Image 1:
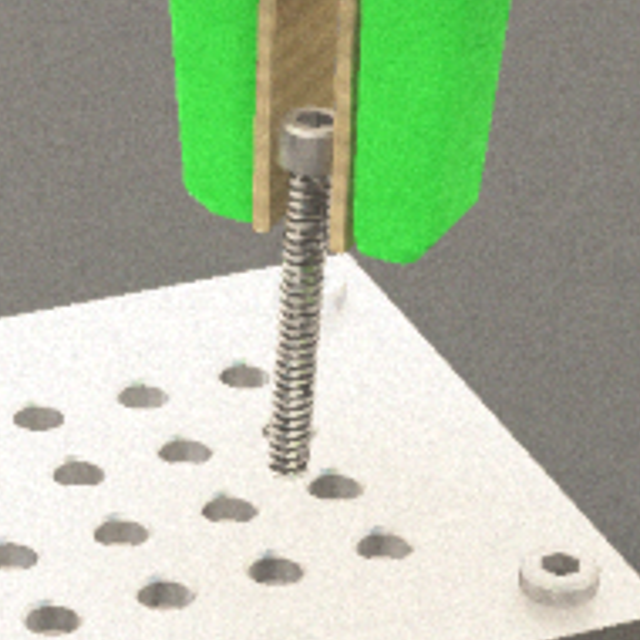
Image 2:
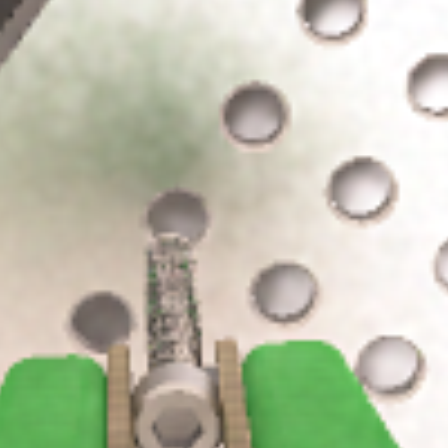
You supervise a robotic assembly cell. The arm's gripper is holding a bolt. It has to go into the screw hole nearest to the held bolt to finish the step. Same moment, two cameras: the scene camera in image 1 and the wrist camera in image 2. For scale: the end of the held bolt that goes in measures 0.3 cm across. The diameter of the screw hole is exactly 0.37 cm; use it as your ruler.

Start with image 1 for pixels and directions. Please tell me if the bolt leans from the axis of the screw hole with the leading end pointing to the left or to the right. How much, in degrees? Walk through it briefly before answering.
Leading end at [287, 470]
20 mm back along its center line: [309, 197]
If it were straight, that would be at [296, 205]
The difference has a component of 12.9 px to the right
At about 15.52 px/mm, that's 12.9 / 15.52 = 0.8 mm
Its rear end leans asin(0.8 / 20) = 2° that way, so its leading end points to the left
So: 2° left
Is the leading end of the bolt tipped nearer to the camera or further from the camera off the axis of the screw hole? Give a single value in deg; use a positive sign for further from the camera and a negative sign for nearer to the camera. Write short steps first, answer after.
Leading end at [287, 470]
20 mm back along its center line: [309, 197]
If it were straight, that would be at [296, 205]
The difference has a component of 9.3 px further from the camera
At about 7.41 px/mm, that's 9.3 / 7.41 = 1.3 mm
Its rear end leans asin(1.3 / 20) = 4° that way, so its leading end points nearer to the camera
So: -4
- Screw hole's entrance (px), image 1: [275, 567]
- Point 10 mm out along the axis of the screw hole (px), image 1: [280, 440]
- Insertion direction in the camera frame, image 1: [-0.03, 0.91, 0.42]
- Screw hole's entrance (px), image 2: [177, 222]
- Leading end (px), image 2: [170, 256]
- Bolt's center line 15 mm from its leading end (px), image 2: [174, 351]
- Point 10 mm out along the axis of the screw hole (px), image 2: [181, 266]
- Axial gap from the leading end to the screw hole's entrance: 7.9 mm
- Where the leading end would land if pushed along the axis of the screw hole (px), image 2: [168, 222]
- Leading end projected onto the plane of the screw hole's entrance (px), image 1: [283, 570]
